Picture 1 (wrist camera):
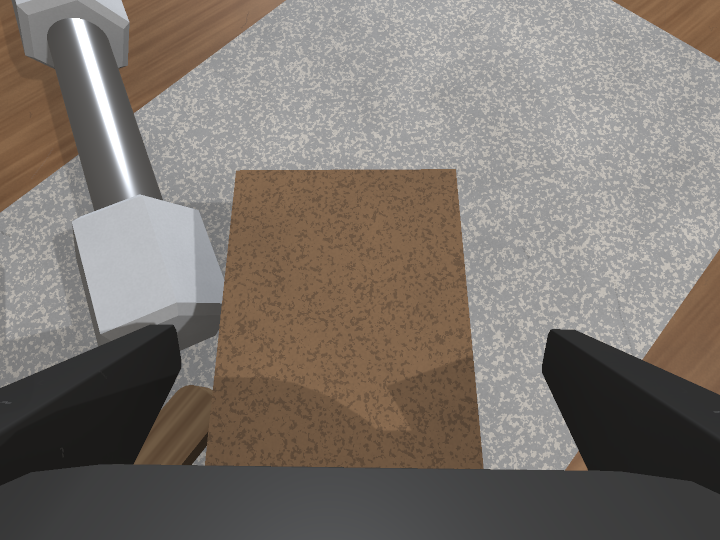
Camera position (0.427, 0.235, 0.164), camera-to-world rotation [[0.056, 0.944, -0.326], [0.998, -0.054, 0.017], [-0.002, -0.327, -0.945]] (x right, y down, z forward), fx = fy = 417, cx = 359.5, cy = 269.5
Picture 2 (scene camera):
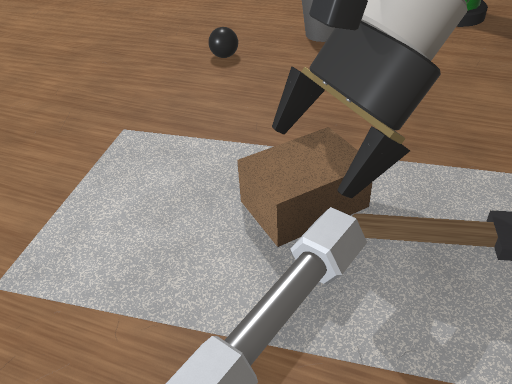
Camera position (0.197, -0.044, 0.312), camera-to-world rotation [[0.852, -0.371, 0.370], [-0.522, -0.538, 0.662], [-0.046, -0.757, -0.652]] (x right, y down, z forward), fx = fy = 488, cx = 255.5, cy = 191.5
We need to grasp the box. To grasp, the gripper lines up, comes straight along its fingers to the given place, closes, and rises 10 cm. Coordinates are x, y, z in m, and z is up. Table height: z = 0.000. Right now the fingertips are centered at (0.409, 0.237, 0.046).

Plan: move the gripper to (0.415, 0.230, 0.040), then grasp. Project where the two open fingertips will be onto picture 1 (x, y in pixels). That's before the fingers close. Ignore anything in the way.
(163, 370) and (517, 374)

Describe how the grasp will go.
It's held firmly, and lifts cleanly.

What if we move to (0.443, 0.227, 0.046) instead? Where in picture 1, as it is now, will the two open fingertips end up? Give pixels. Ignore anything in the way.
(131, 483) and (535, 488)

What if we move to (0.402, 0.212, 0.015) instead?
(146, 343) and (434, 346)
